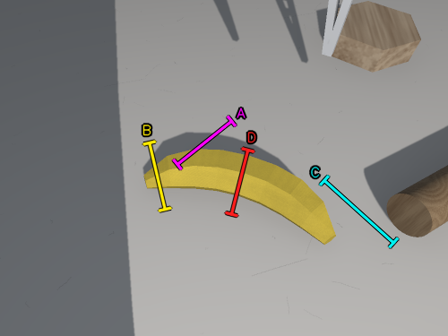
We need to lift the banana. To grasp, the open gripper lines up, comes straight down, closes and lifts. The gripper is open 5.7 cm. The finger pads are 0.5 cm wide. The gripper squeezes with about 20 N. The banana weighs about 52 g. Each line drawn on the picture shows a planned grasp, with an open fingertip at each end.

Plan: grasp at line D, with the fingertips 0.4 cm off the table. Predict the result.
It's held firmly, and lifts cleanly.
